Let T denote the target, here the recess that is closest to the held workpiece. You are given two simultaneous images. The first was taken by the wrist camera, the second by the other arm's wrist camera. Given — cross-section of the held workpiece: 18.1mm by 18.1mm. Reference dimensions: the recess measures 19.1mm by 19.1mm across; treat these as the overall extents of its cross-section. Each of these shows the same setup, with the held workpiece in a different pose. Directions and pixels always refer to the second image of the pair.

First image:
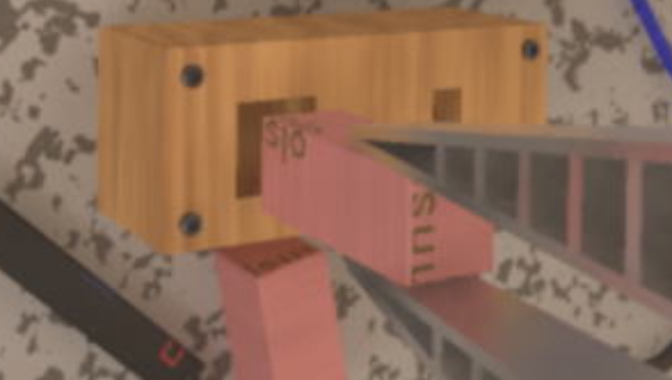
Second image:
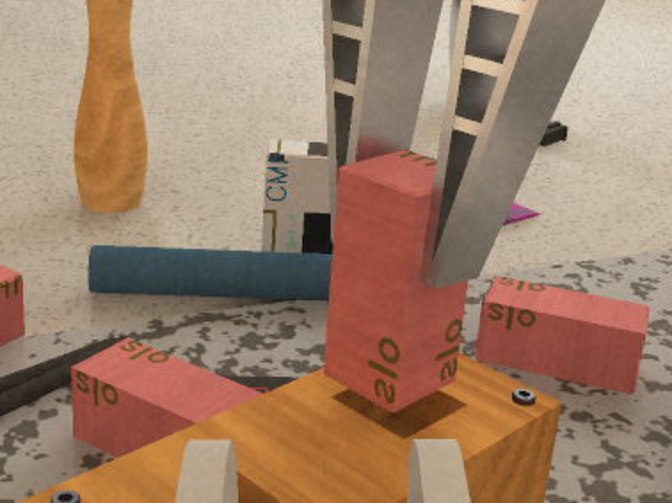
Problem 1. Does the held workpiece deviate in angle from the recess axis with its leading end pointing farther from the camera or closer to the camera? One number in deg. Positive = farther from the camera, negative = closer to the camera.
0
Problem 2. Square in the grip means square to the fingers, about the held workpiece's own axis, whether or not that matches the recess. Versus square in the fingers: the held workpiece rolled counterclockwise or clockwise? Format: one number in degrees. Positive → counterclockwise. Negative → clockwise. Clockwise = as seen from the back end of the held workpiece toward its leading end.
0
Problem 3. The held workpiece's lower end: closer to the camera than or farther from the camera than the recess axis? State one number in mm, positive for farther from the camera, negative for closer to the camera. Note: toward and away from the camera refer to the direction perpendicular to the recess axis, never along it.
-0.7
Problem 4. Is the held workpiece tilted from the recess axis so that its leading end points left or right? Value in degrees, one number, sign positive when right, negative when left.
0
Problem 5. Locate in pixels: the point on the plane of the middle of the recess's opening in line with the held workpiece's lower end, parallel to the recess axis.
(386, 401)
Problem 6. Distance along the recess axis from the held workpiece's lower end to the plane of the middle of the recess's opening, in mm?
4.8 mm

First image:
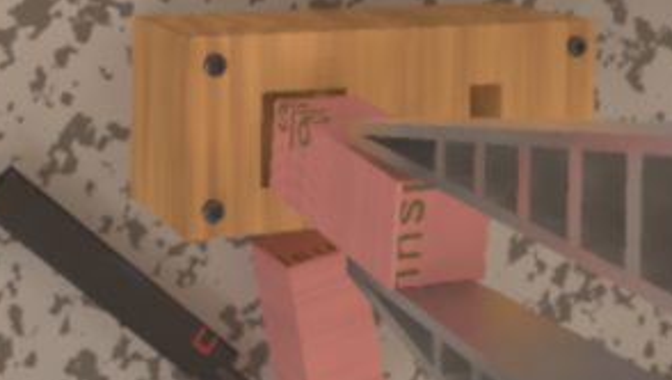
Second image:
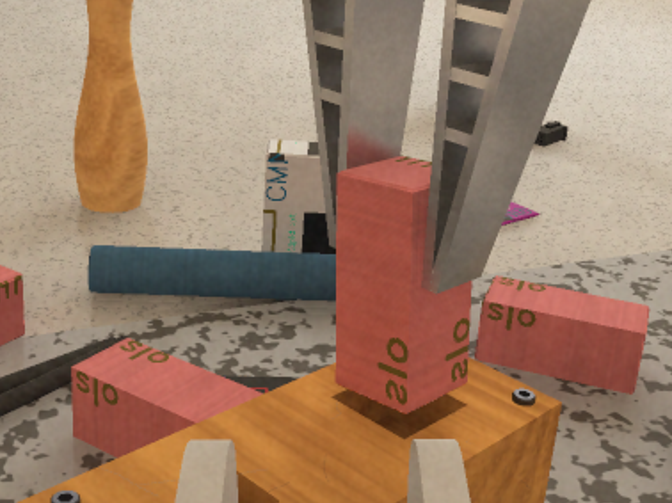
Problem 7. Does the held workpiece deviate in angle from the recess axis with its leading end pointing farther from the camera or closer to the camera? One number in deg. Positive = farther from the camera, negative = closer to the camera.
-4
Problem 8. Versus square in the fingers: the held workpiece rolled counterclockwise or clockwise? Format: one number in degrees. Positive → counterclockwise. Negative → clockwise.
0
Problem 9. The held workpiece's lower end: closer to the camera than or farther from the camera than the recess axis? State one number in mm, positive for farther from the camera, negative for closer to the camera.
0.0
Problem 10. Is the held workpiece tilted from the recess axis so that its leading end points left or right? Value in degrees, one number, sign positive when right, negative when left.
4
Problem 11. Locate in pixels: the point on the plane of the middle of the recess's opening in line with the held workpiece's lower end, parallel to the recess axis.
(399, 400)
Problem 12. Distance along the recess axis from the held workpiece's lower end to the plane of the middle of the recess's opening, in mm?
3.5 mm

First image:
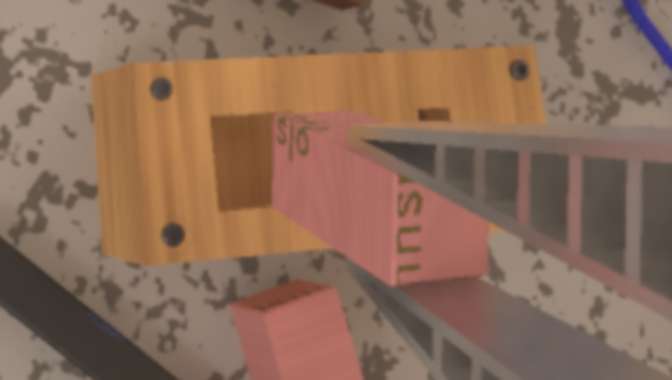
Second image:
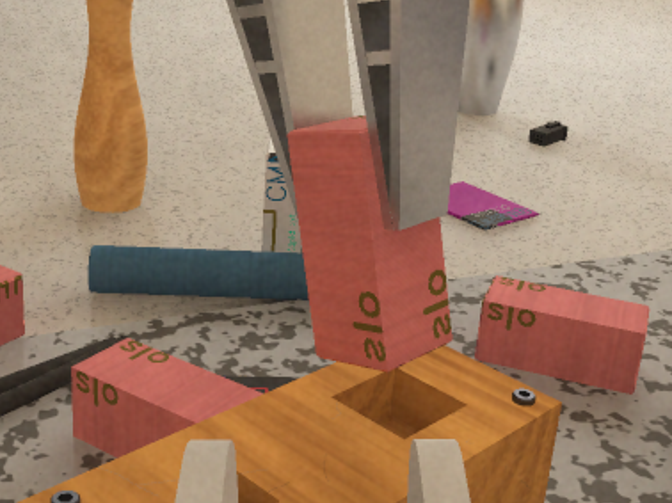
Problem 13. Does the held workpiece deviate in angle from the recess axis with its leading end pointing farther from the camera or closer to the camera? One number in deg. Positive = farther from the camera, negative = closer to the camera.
-9
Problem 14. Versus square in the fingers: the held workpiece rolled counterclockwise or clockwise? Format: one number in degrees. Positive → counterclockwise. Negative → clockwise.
0
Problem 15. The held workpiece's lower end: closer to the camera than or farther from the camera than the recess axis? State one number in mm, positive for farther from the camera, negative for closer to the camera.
-4.9
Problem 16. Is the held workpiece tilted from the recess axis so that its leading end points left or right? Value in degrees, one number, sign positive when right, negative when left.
12
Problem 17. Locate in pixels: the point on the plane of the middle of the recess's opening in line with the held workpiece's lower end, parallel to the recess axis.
(378, 411)
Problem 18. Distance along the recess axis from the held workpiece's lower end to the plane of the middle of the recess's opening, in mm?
13.3 mm

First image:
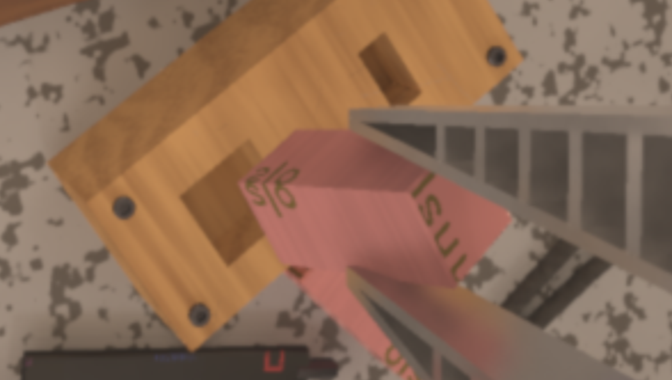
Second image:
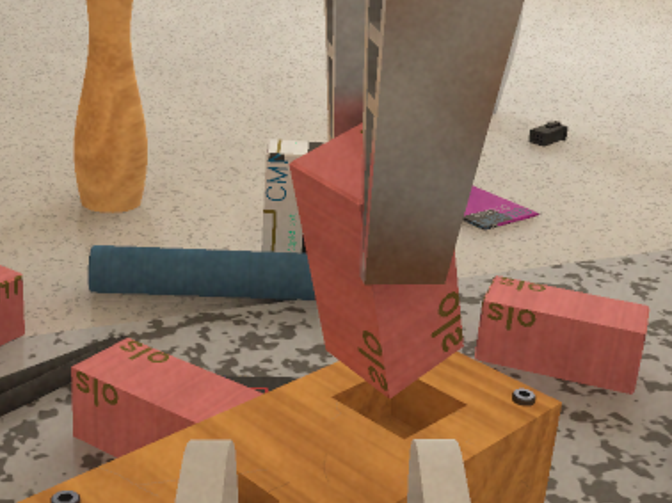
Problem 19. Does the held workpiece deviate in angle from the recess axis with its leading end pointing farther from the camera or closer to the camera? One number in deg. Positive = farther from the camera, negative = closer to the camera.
16
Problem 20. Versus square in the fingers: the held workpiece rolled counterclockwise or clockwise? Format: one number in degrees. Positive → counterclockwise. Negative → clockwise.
27
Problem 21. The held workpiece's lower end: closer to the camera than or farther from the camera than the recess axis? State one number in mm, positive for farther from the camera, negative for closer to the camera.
-6.3
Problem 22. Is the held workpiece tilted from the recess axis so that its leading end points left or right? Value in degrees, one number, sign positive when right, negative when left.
10
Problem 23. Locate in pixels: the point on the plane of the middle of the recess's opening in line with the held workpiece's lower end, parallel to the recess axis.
(387, 416)
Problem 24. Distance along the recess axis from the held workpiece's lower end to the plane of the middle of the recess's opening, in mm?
14.3 mm

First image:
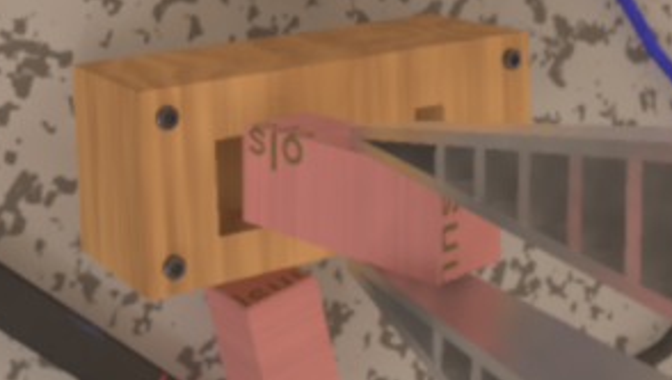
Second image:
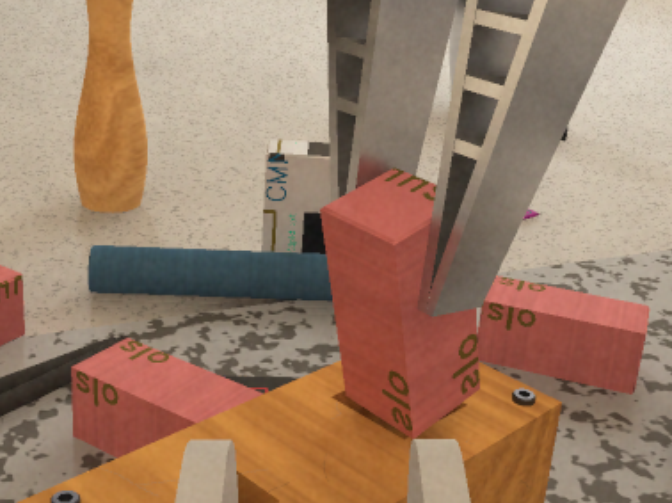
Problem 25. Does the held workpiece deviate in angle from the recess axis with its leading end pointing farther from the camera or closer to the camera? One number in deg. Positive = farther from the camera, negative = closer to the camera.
11
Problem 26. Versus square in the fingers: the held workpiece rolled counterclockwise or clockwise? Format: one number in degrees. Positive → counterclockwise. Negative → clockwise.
0
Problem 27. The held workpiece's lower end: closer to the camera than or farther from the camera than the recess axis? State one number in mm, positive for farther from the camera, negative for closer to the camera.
-3.4
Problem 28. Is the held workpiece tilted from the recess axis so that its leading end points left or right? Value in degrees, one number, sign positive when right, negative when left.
9
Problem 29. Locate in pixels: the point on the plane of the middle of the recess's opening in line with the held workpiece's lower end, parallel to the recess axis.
(410, 411)
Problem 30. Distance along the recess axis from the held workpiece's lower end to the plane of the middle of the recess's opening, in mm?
3.8 mm

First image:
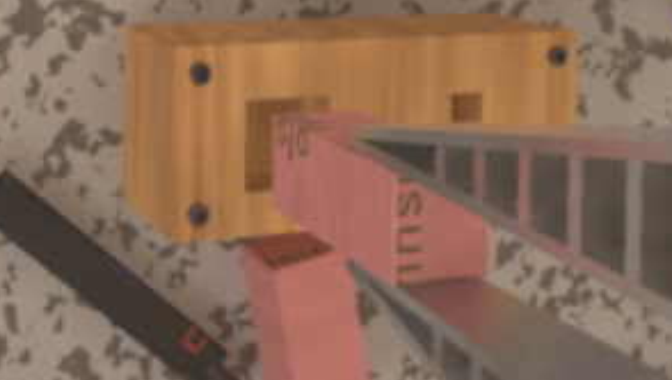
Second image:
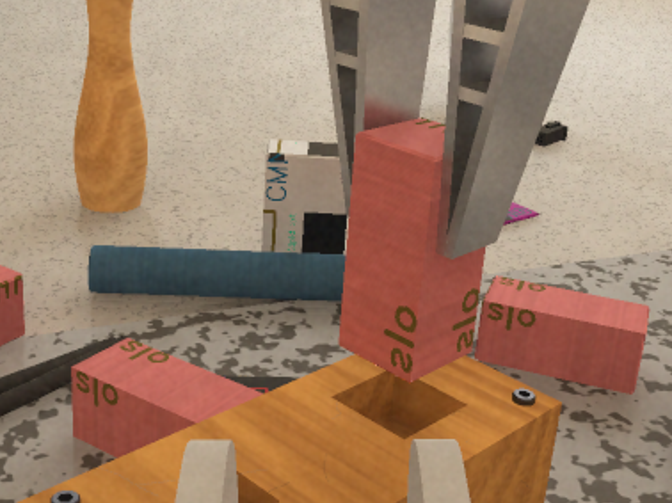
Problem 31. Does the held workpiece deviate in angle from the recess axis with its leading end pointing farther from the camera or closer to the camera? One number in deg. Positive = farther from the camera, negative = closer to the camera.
0
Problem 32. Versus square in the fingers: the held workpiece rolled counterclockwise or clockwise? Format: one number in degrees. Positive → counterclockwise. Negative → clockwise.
0
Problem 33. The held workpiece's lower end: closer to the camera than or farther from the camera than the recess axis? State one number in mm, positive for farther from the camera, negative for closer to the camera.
0.0
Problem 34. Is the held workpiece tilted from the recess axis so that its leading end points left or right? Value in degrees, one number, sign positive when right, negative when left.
0
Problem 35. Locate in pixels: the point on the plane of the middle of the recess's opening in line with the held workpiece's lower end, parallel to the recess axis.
(399, 400)
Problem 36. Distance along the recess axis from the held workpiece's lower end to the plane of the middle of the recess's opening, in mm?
11.1 mm
